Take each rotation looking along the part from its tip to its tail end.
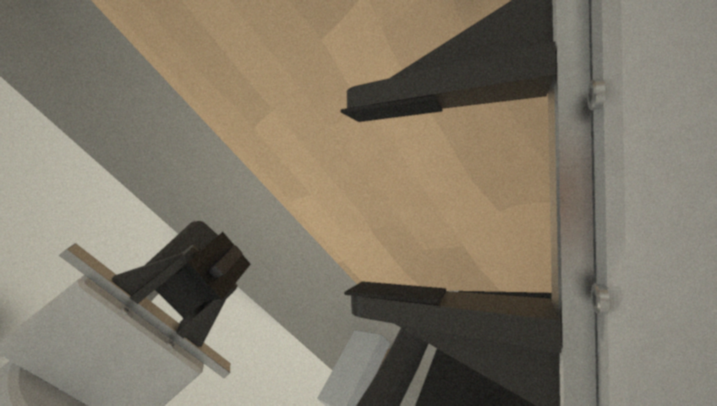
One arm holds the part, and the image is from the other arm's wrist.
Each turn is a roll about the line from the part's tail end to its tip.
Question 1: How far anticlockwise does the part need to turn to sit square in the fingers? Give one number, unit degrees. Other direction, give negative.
+7

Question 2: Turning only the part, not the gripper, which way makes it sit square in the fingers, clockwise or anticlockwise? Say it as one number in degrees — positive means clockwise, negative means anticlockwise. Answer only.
-7
